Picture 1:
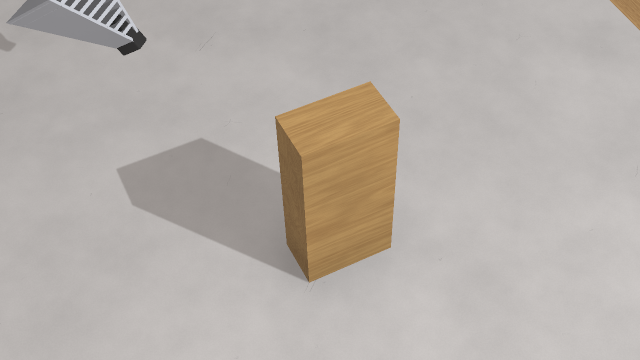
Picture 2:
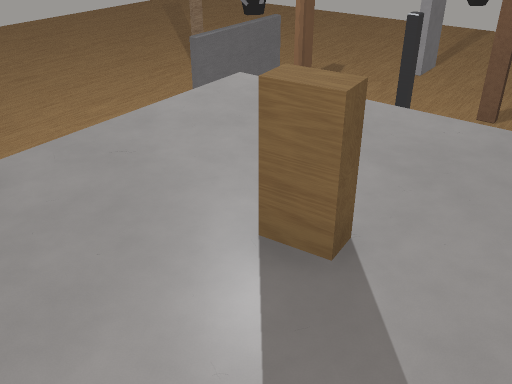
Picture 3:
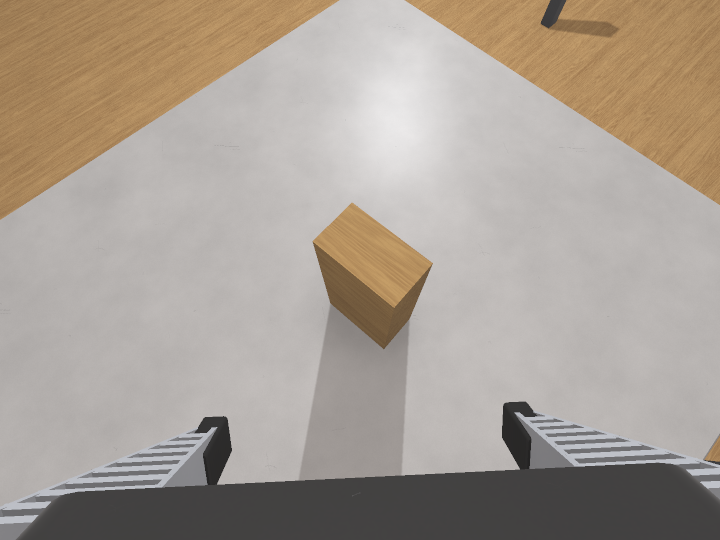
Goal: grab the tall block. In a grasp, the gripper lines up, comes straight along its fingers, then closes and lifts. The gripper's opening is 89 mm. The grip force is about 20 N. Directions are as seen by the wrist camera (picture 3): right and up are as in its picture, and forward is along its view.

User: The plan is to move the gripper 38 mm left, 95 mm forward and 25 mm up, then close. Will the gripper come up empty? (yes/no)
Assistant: yes
